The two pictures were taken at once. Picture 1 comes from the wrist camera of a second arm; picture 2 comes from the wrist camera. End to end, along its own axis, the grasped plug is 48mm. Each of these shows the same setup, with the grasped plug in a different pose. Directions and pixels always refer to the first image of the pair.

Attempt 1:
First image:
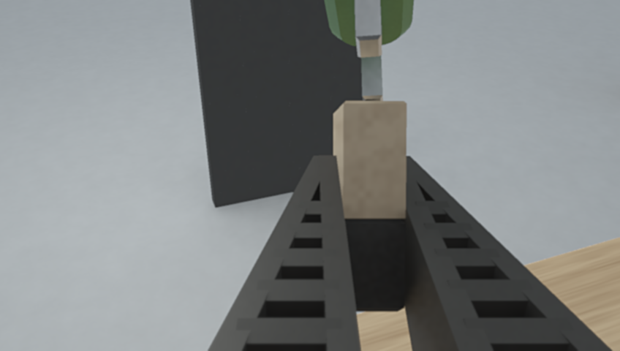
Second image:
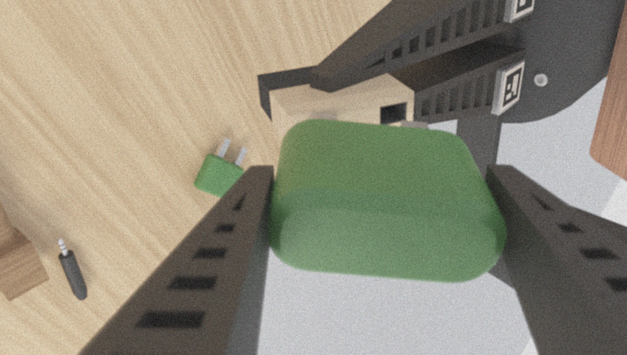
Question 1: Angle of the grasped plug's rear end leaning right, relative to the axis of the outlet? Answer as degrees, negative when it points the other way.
-2
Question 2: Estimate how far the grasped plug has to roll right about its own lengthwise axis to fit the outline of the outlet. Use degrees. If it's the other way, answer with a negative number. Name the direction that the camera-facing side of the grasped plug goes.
8
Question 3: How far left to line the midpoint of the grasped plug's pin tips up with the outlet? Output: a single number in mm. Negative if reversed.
1.4
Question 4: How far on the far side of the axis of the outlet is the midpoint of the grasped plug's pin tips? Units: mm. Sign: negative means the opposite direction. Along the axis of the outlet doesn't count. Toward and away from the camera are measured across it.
-1.5
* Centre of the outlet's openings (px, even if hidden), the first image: [363, 107]
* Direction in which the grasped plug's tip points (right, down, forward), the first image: [0.00, 0.96, -0.28]

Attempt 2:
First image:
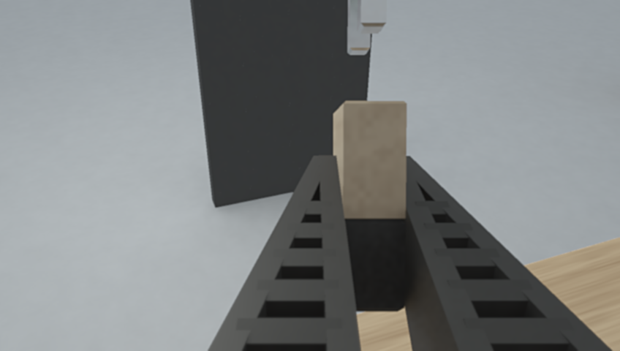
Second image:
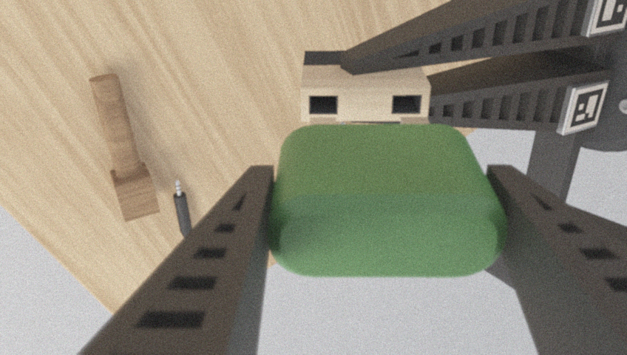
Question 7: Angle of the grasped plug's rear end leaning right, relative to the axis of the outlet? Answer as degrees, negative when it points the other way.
0
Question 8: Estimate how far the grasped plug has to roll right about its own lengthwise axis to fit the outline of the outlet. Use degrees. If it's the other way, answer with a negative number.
0
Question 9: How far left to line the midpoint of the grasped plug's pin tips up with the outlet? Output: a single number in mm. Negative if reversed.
0.0
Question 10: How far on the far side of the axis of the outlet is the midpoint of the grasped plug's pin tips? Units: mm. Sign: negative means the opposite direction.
0.0
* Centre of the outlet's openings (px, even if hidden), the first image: [363, 107]
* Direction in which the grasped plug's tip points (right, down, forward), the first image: [0.00, 1.00, 0.07]

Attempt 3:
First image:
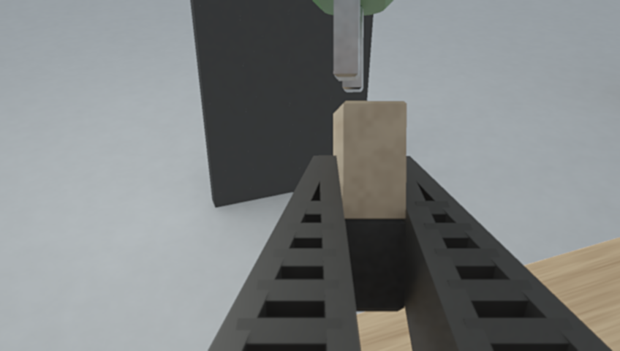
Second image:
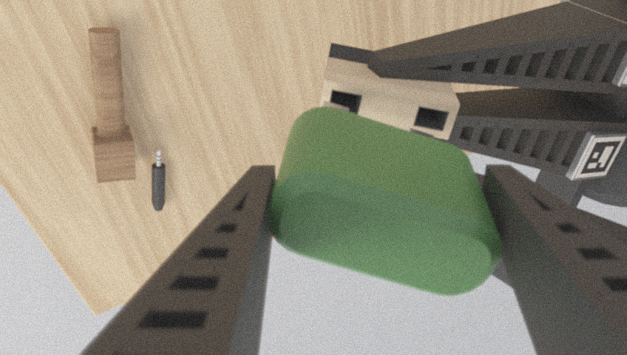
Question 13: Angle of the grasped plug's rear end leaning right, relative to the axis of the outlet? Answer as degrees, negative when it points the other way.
0
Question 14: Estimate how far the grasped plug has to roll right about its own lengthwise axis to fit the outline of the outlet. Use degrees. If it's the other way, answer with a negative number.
7
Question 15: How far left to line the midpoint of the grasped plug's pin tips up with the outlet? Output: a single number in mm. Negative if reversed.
-2.5
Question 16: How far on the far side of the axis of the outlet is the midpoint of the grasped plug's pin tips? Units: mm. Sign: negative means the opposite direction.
2.3
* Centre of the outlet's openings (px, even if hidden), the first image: [363, 107]
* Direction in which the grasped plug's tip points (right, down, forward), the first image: [0.00, 1.00, 0.07]

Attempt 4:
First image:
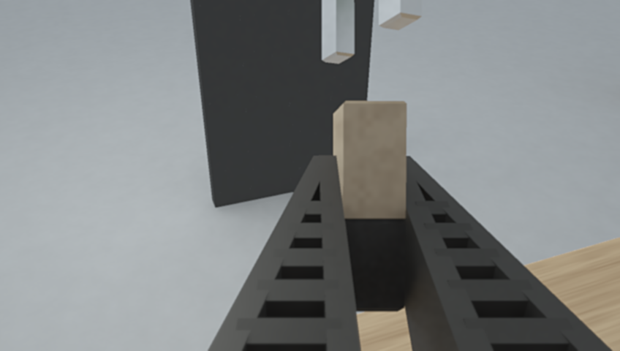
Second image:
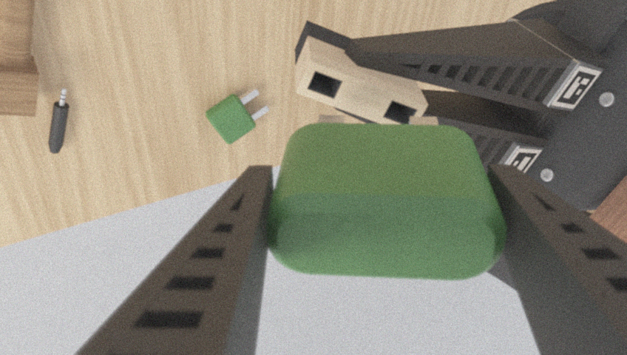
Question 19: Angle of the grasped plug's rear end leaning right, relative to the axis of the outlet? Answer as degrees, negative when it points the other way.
-1
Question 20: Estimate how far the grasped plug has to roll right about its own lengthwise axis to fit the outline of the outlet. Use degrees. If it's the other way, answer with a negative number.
-24
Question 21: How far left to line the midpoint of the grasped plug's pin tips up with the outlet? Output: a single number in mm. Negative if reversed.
0.3
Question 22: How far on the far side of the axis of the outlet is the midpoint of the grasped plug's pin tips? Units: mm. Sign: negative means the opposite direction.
-2.2
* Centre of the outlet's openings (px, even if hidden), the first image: [363, 107]
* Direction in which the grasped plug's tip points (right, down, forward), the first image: [0.00, 1.00, -0.06]

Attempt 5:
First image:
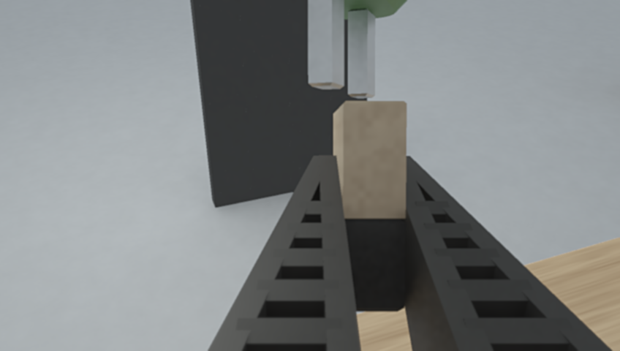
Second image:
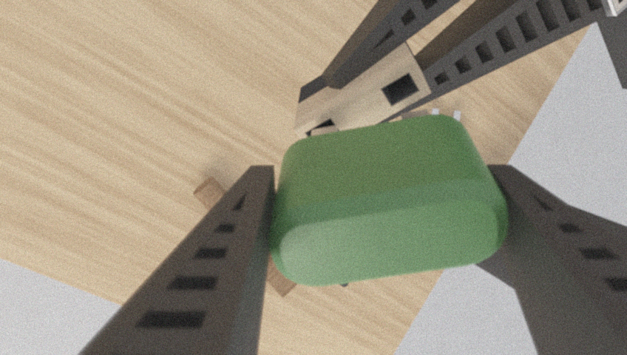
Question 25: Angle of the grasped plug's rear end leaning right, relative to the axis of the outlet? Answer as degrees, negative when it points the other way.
0
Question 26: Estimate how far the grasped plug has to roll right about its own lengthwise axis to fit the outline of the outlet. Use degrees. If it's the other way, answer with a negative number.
21
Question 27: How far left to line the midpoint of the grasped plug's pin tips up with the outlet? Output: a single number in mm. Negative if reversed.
-3.3
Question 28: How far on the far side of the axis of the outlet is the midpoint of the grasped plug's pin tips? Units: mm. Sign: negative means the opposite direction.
-0.7
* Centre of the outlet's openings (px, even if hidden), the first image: [363, 107]
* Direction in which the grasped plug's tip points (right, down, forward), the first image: [0.00, 1.00, 0.07]
